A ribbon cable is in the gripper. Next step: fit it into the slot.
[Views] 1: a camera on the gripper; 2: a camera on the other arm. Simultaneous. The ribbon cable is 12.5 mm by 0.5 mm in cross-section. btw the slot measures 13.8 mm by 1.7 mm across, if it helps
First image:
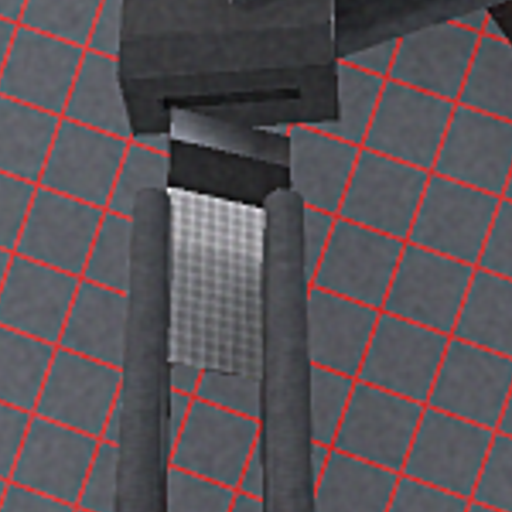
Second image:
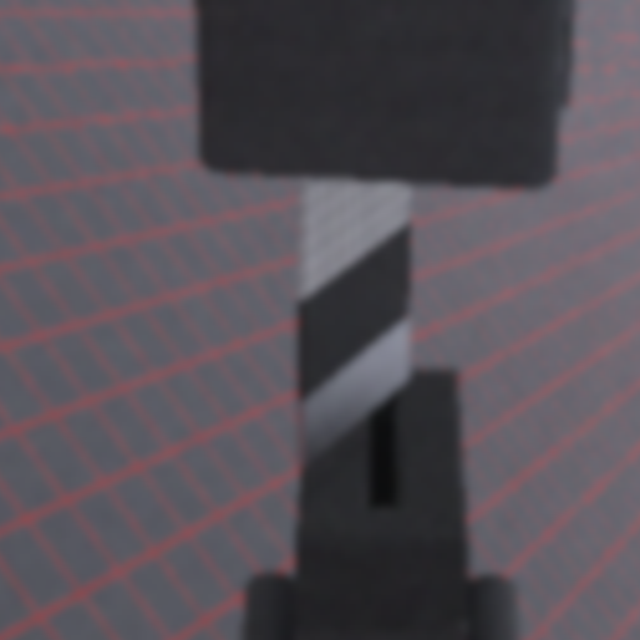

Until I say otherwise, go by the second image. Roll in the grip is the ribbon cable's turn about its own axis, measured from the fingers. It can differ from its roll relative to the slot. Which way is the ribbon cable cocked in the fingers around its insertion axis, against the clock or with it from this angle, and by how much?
With the clock, 20°
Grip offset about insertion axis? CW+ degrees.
+20°
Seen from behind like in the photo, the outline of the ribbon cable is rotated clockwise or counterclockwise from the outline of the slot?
clockwise
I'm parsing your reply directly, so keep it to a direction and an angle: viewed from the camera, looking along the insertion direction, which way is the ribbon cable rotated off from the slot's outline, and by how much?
clockwise 27°
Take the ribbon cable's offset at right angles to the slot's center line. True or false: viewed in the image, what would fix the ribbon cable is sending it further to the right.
True
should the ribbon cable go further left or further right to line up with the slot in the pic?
further right
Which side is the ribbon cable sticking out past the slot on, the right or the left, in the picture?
left
